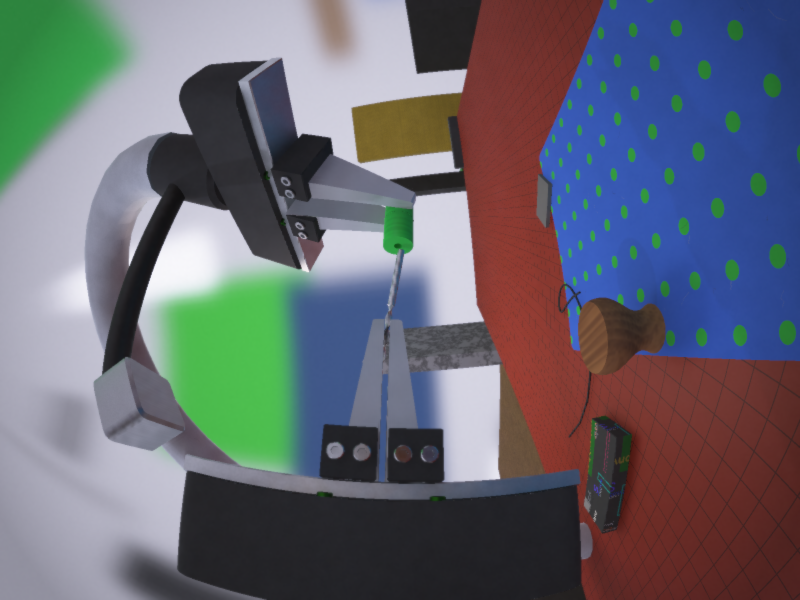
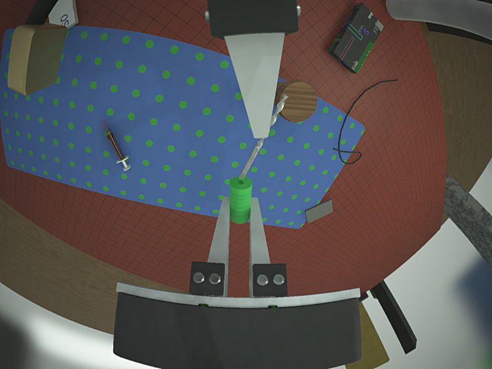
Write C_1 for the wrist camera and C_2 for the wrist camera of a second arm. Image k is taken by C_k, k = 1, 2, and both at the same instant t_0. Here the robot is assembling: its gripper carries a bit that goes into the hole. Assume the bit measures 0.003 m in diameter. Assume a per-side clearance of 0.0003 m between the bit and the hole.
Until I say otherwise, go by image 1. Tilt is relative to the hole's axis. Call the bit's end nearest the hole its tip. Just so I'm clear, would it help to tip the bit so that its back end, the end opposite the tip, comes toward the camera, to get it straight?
Yes
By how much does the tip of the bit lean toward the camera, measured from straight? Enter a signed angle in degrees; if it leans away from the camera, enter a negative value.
20°
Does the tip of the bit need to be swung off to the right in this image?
No.
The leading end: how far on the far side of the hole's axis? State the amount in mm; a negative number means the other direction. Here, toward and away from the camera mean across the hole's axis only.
0
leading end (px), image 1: (401, 249)
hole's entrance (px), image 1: (398, 246)
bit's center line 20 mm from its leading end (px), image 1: (393, 295)
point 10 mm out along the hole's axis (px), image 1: (397, 265)
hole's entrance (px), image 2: (240, 182)
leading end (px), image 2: (240, 178)
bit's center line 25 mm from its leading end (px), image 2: (258, 145)
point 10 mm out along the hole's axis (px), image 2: (241, 168)
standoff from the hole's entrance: 2 mm
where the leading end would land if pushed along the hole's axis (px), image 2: (240, 180)
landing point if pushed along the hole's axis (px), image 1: (401, 246)
